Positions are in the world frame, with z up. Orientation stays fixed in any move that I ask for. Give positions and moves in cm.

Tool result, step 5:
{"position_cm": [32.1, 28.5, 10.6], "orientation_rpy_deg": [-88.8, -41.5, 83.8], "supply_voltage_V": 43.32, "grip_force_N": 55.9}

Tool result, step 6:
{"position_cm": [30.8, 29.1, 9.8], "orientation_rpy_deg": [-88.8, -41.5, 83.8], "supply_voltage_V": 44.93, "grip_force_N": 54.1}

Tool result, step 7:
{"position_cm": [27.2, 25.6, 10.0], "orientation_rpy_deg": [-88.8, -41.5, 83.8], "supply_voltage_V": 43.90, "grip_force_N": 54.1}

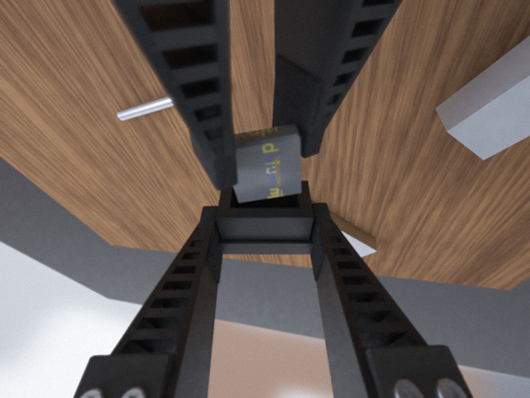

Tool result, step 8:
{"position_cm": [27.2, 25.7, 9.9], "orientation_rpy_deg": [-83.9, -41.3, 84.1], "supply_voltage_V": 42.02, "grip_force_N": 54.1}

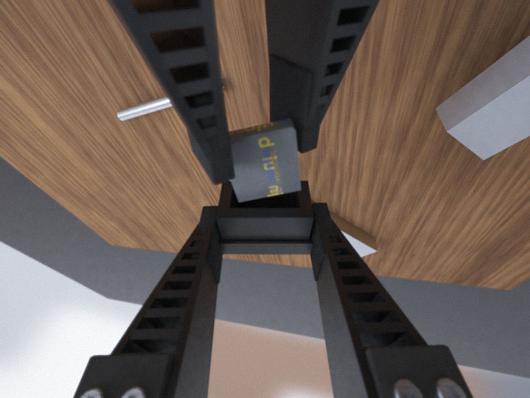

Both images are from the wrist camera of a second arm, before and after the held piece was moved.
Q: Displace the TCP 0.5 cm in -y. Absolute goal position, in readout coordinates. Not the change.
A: [27.2, 25.2, 9.9]
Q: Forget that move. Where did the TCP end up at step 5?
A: [32.1, 28.5, 10.6]
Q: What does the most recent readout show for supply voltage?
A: 42.02 V
